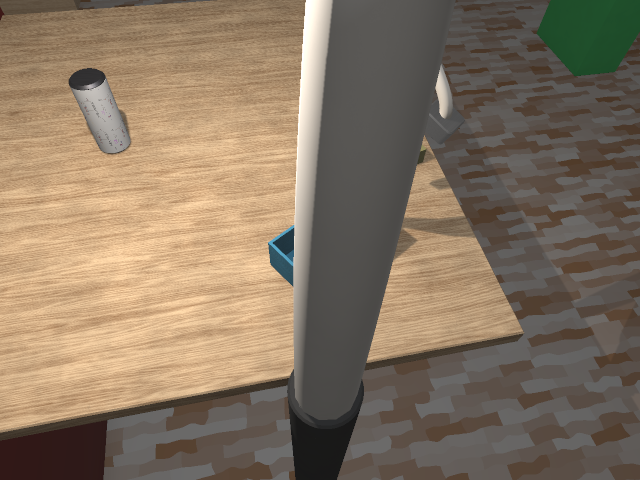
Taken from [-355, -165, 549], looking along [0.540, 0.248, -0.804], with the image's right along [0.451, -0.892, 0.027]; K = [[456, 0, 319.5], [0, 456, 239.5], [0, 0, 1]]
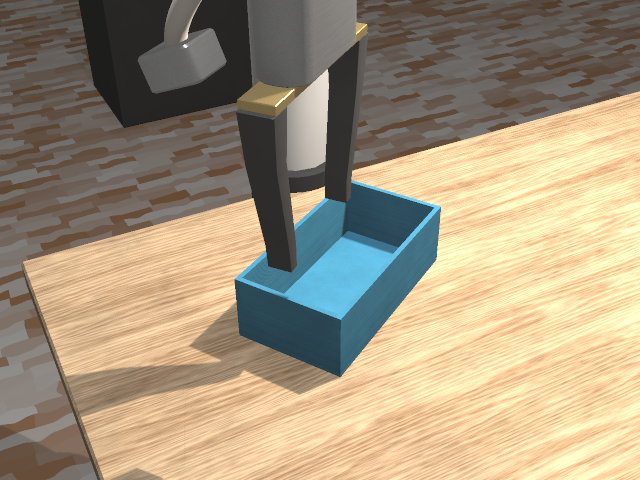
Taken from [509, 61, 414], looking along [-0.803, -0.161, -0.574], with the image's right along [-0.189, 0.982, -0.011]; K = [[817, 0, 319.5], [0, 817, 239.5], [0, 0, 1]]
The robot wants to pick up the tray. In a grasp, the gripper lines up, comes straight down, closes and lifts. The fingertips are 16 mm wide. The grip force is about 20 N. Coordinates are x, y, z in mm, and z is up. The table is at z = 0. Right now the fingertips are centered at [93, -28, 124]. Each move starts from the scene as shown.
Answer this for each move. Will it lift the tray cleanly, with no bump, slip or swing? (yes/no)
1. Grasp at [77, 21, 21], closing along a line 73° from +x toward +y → yes
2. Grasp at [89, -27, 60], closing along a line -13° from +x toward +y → no
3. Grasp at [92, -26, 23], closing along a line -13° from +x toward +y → yes
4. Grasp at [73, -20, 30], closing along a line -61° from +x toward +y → no
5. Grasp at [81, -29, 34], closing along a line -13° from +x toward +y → yes
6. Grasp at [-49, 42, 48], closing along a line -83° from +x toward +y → yes
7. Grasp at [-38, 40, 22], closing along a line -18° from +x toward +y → no
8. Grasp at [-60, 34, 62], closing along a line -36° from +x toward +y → no
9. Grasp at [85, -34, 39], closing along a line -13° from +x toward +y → yes
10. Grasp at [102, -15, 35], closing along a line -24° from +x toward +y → no
